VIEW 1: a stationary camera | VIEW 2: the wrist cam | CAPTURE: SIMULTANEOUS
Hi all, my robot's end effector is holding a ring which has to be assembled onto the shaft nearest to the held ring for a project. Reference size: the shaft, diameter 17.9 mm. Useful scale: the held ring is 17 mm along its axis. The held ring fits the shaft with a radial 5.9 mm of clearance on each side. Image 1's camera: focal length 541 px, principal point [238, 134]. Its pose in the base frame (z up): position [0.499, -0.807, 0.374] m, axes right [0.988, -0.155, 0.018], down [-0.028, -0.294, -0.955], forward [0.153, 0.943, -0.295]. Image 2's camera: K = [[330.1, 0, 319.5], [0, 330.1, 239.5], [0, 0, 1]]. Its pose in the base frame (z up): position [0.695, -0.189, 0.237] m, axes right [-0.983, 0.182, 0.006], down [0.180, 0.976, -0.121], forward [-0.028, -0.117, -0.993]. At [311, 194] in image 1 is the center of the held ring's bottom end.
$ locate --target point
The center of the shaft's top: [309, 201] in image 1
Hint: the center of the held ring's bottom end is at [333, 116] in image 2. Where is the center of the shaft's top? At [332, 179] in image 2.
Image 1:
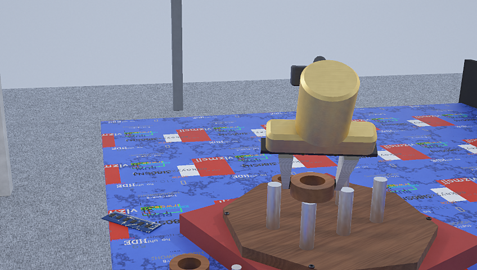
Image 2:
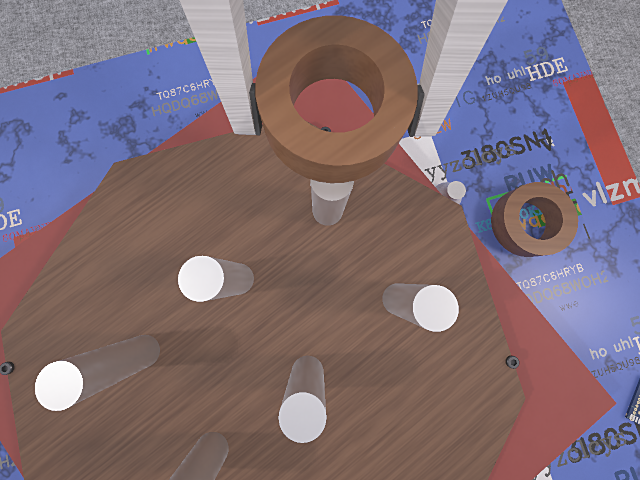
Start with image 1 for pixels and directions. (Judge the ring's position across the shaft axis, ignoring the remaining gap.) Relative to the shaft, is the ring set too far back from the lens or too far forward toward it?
Too far forward toward the lens, 18 mm.
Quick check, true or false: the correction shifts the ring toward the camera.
False
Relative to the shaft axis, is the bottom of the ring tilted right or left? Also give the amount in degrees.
right, 1 degree
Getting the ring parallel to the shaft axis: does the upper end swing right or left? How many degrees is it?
right, 1 degree
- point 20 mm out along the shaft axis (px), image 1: [310, 186]
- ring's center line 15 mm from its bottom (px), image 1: [312, 182]
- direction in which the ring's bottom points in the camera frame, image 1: [0.00, 0.95, 0.32]
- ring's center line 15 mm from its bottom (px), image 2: [336, 91]
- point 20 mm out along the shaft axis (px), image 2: [334, 161]
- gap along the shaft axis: 17 mm
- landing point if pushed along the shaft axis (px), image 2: [331, 137]
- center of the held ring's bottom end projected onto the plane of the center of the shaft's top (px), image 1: [311, 207]
